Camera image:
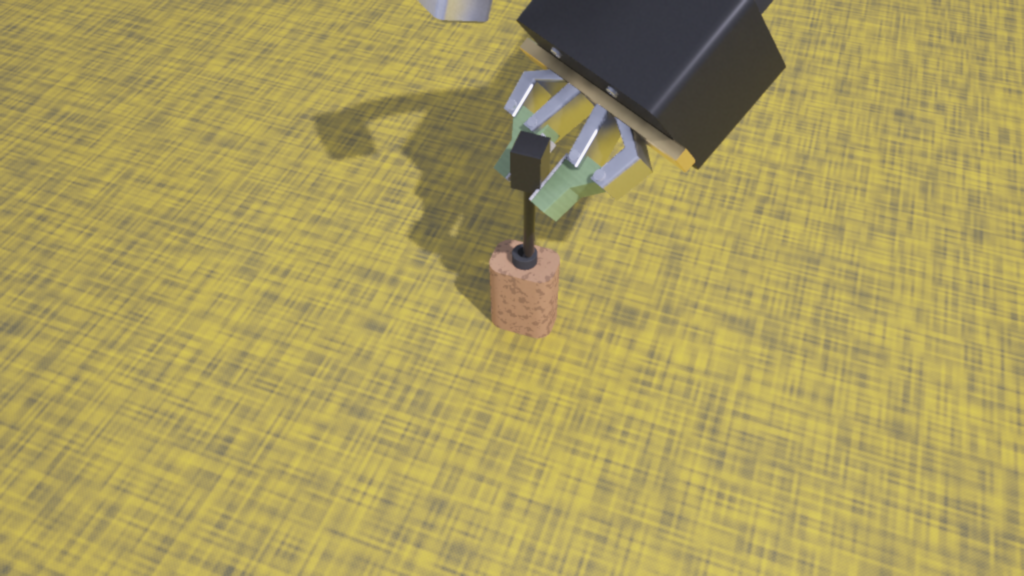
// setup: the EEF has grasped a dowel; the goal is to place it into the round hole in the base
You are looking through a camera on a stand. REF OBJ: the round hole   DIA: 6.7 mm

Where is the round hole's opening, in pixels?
[524, 252]
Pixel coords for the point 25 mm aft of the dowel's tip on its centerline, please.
[529, 219]
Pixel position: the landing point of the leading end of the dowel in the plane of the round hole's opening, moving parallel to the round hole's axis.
[528, 257]
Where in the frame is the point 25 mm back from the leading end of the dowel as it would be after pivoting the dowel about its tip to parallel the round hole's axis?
[529, 215]
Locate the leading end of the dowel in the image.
[528, 254]
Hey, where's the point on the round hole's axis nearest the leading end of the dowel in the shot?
[524, 249]
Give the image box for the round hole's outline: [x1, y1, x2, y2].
[517, 246, 531, 257]
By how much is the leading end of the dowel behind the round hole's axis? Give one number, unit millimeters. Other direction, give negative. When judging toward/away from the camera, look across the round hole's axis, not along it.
-3.2
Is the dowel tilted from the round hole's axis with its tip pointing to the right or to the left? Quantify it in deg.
0°
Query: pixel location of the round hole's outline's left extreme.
[517, 252]
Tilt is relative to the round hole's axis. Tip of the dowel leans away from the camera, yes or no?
Yes
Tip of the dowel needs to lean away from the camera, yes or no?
No
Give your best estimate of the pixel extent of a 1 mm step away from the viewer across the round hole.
1.6
